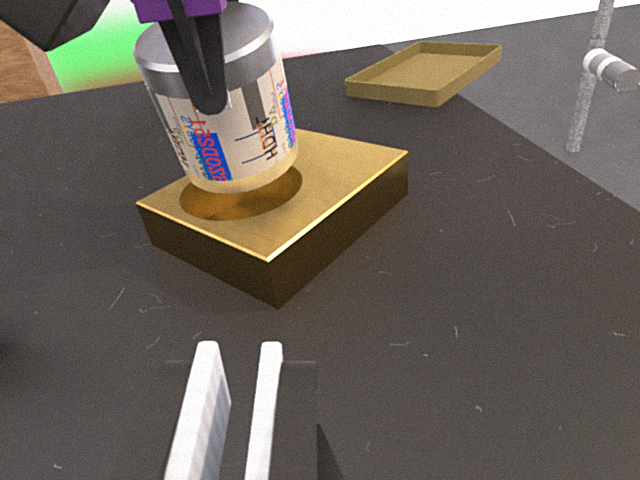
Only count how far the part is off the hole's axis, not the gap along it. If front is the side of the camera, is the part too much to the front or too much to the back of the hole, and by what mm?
Too much to the back, 6.6 mm.
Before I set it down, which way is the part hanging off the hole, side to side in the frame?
Right
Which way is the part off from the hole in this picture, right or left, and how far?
Right, 4.3 mm
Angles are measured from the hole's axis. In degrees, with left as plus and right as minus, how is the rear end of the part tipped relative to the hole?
+4°
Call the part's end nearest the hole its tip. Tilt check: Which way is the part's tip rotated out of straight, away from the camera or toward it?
The tip is rotated 13° away from the camera.
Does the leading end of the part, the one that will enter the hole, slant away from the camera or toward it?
away
